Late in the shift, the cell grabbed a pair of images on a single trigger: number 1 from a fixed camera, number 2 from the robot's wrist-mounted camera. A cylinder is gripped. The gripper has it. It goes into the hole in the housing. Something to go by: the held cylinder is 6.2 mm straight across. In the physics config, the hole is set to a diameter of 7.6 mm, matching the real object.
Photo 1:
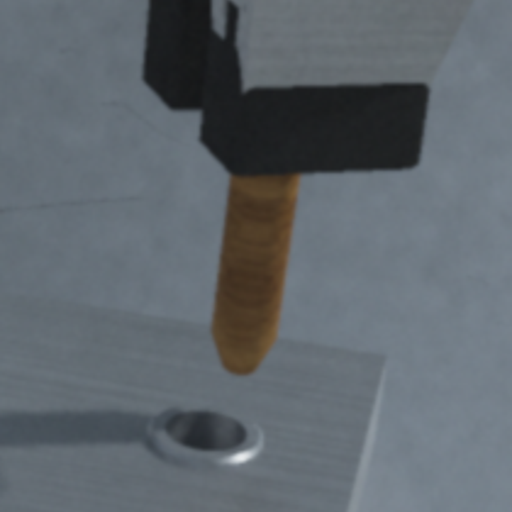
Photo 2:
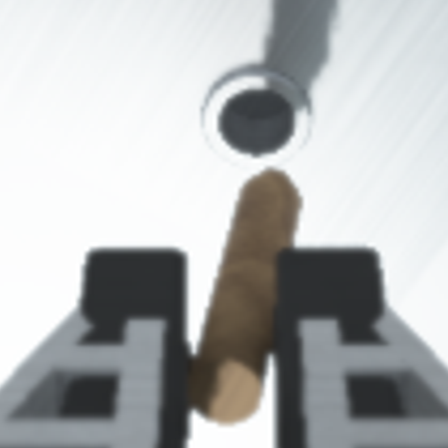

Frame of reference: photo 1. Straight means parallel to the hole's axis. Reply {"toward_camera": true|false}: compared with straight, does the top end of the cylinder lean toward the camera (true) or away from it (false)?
{"toward_camera": true}

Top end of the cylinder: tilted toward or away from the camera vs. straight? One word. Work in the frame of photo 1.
toward

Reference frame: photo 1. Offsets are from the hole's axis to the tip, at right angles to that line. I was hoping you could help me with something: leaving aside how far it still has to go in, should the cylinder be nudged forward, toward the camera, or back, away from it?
forward

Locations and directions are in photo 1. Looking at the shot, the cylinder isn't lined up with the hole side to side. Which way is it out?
Right

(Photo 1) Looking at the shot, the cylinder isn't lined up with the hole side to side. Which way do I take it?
Left

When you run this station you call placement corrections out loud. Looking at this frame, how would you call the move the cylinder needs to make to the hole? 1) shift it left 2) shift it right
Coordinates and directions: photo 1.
1
